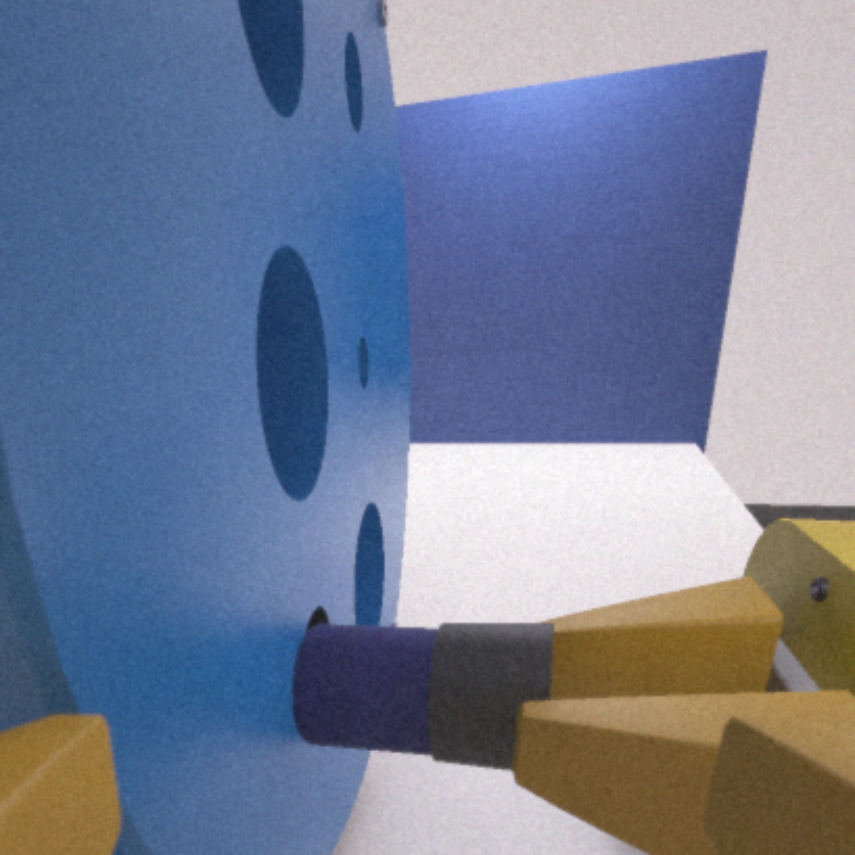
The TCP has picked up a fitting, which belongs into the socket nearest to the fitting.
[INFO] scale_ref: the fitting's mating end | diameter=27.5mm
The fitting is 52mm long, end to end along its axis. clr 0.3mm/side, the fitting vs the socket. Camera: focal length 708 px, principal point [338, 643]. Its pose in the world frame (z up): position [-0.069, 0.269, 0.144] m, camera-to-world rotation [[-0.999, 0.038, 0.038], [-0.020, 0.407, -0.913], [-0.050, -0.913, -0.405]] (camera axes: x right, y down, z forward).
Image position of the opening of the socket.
[317, 665]
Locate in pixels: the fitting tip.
[312, 684]
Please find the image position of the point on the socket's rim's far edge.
[332, 666]
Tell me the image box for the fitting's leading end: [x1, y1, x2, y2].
[292, 626, 330, 741]
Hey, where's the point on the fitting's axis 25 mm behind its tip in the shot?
[421, 690]
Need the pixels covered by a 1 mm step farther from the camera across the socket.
1.1
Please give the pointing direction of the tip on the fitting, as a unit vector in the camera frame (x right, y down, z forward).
[-0.95, -0.04, 0.30]
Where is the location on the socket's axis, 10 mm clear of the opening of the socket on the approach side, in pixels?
[358, 667]
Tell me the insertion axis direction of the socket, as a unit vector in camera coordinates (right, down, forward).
[-0.97, -0.05, 0.24]
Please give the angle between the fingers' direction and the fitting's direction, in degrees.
5
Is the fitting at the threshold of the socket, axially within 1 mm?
yes
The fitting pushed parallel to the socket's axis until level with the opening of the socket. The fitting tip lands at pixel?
[308, 683]
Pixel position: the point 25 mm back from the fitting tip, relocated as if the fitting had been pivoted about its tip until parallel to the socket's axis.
[422, 691]
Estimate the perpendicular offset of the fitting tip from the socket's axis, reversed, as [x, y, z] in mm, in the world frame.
[-1.7, -7.7, 0.9]
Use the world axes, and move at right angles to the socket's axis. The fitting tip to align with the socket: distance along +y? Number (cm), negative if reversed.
-0.77
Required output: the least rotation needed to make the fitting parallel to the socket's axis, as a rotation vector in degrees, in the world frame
[0, -2, 3]
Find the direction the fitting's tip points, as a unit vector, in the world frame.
[0.96, -0.27, -0.03]
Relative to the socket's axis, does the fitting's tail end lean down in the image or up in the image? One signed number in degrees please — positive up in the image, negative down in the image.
0
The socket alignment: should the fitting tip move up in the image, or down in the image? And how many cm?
0.44 cm up
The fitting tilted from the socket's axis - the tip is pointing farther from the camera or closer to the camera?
farther
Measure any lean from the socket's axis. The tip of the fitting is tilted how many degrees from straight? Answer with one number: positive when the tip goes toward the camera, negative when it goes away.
-3°
